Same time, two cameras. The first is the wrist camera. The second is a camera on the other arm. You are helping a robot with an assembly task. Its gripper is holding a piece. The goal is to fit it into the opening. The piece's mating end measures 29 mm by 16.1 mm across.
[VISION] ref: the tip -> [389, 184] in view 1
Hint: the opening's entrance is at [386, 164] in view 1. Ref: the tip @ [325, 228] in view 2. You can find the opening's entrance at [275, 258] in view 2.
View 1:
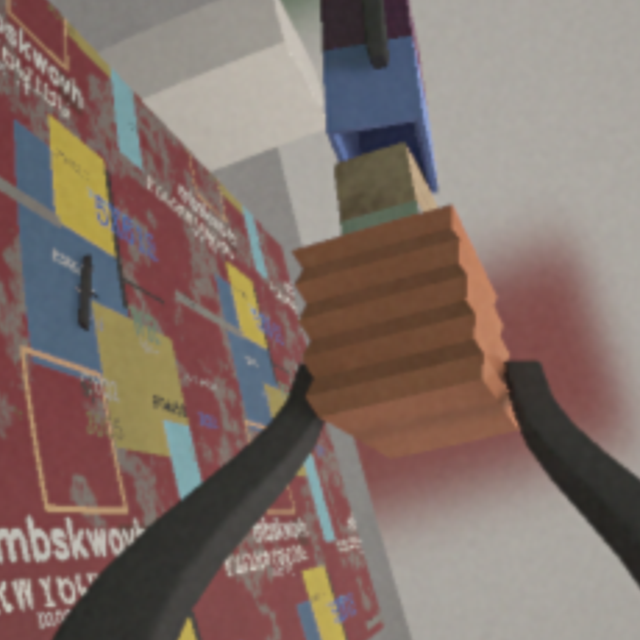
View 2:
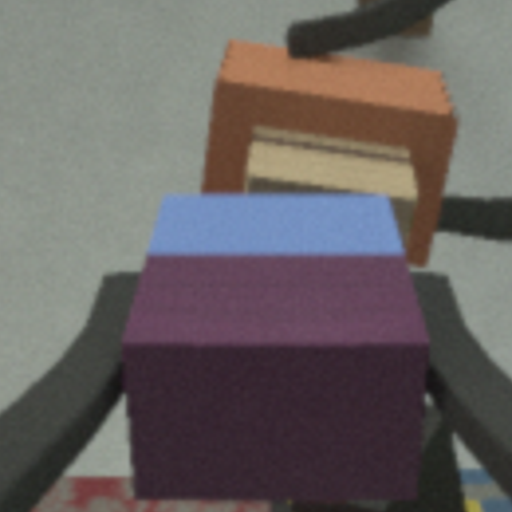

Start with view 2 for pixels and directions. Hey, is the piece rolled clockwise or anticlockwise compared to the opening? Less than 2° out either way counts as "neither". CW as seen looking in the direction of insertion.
anticlockwise
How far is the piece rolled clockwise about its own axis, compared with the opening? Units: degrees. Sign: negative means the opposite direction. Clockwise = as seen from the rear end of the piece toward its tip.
-8
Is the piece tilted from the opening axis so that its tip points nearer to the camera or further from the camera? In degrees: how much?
further, 3°
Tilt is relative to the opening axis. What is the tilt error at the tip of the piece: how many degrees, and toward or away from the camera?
3° away from the camera
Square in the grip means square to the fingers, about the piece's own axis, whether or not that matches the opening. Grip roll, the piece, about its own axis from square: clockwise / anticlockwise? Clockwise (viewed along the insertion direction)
anticlockwise
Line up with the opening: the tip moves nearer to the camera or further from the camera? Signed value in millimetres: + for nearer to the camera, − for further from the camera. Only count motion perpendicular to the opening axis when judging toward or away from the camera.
-0.4
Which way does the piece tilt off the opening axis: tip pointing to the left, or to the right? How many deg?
left, 3°
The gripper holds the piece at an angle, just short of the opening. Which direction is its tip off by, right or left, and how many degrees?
Left, 3 degrees
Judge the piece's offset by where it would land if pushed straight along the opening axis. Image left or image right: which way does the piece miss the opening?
Image right
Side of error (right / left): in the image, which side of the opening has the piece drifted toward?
Right
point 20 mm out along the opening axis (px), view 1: [394, 237]
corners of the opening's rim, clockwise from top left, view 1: [338, 136], [413, 124], [428, 189], [363, 199]
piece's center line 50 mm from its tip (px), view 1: [425, 396]
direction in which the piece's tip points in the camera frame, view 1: [-0.16, -0.90, 0.40]
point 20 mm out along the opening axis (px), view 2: [275, 214]
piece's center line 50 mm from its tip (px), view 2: [324, 129]
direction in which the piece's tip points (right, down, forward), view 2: [-0.04, 0.39, -0.92]
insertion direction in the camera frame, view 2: [0.00, 0.34, -0.94]
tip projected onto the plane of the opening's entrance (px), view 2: [328, 253]
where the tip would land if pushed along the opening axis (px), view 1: [385, 145]
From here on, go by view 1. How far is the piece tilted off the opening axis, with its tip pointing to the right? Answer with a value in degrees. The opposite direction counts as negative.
-3
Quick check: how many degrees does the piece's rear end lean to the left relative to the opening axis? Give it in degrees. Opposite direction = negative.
-3
